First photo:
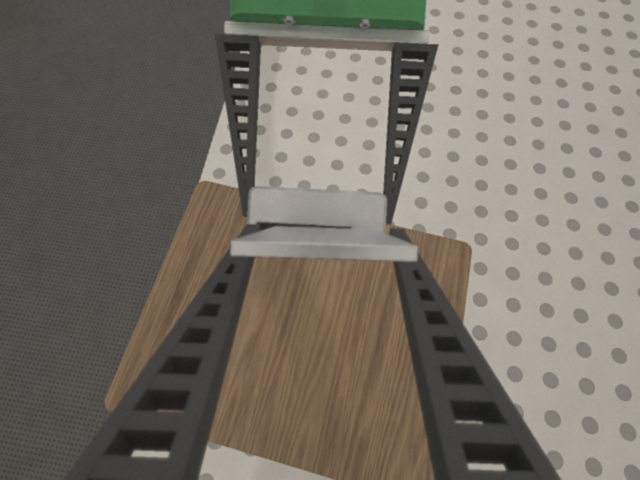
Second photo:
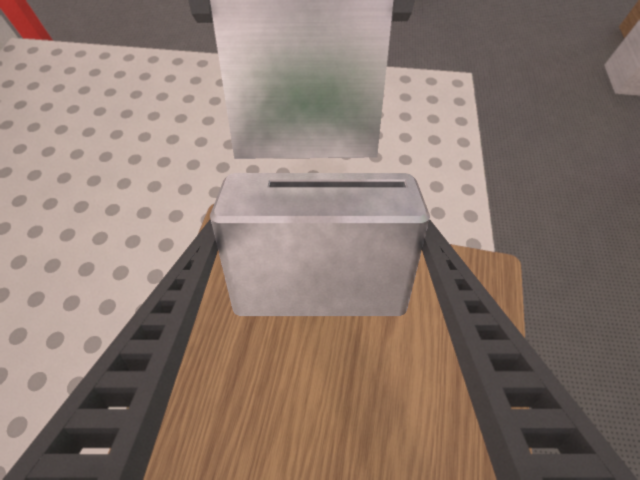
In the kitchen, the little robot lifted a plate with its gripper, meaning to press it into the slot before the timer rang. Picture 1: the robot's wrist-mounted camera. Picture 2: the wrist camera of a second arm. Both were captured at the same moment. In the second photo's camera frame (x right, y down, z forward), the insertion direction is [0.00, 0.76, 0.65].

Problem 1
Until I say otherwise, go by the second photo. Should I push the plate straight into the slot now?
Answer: Not yet. Tilt the plate's tail end 4° towards the camera, pivoting on its tip. Shift the plate 9.8 mm right and 0.9 mm towards the camera. Then push it straight in.
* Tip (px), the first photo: (325, 231)
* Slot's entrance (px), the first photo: (303, 228)
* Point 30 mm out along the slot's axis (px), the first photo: (298, 228)
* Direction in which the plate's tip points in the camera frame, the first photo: [0.02, -0.08, 1.00]
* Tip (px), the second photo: (306, 156)
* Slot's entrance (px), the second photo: (337, 183)
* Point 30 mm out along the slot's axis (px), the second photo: (341, 86)
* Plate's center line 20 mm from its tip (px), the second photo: (304, 86)
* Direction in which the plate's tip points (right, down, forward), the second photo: [0.00, 0.80, 0.60]
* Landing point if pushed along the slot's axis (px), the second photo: (306, 182)
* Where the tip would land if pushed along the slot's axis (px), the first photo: (325, 231)
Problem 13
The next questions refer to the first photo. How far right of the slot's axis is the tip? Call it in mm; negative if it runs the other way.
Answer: 9.7
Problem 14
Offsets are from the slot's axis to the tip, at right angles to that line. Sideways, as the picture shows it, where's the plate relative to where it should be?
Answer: Too far right
